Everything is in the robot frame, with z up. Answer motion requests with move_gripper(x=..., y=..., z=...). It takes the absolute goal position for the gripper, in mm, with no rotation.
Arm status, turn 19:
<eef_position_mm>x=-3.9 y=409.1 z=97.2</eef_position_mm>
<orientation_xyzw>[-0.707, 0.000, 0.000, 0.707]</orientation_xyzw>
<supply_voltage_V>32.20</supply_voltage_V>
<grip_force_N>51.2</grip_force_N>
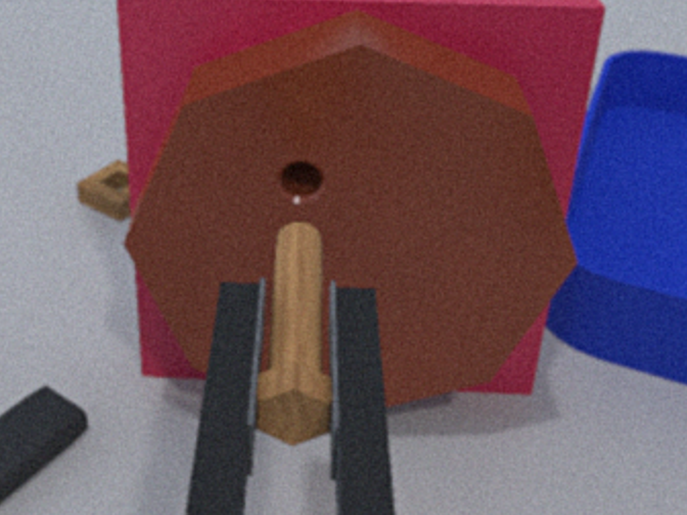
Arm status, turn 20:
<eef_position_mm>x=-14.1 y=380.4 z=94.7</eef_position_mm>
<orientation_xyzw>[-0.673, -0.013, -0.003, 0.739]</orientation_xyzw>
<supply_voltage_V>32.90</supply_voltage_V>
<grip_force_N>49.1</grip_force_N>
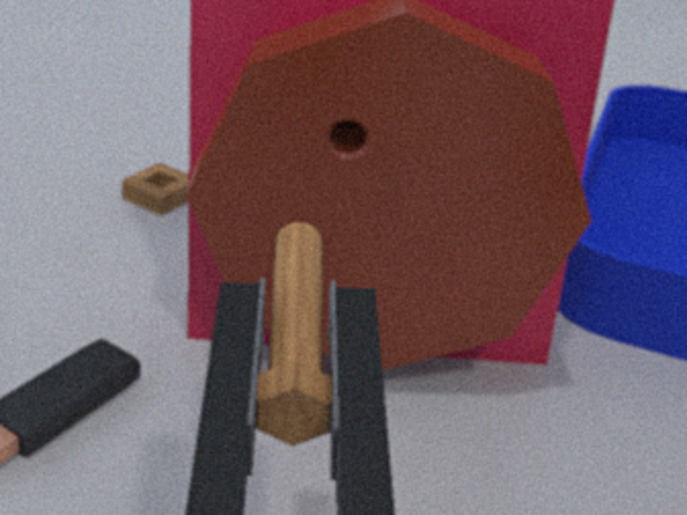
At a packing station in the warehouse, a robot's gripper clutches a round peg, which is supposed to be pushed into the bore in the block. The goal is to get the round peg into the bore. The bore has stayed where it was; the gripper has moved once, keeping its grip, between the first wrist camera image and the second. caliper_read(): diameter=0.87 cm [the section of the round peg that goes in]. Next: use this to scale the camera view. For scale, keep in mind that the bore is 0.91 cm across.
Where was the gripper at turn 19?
x=-3.9 y=409.1 z=97.2
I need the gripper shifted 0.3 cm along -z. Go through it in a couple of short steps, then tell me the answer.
Now at x=-14.1 y=380.4 z=94.7
Move by x=0.0 y=0.0 z=-3.0
x: -14.1 + 0.0 = -14.1
y: 380.4 + 0.0 = 380.4
z: 94.7 - 3.0 = 91.7
Answer: move_gripper(x=-14.1, y=380.4, z=91.7)
